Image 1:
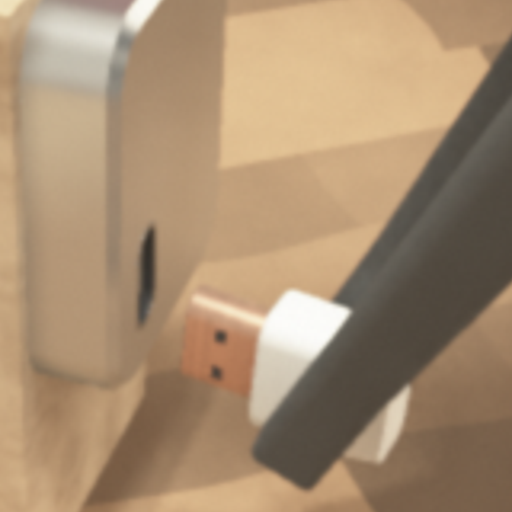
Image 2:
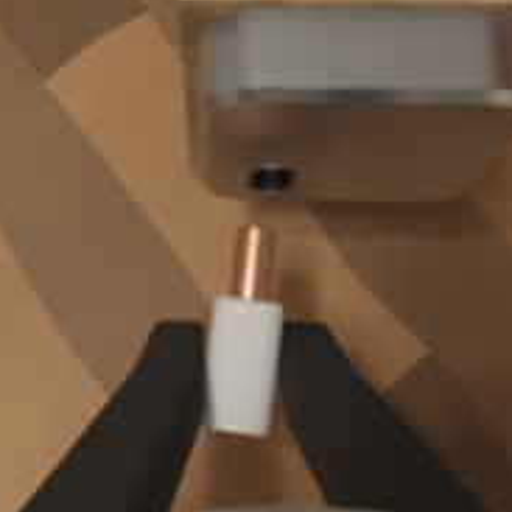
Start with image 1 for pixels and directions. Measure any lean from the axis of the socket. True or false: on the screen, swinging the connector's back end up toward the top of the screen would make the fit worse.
False
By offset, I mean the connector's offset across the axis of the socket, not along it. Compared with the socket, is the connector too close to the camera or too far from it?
Too far
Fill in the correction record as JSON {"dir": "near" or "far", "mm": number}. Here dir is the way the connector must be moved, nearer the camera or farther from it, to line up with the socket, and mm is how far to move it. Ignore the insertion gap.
{"dir": "near", "mm": 1.3}
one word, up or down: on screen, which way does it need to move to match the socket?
up
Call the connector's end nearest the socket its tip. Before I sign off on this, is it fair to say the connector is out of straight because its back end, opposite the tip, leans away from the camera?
No
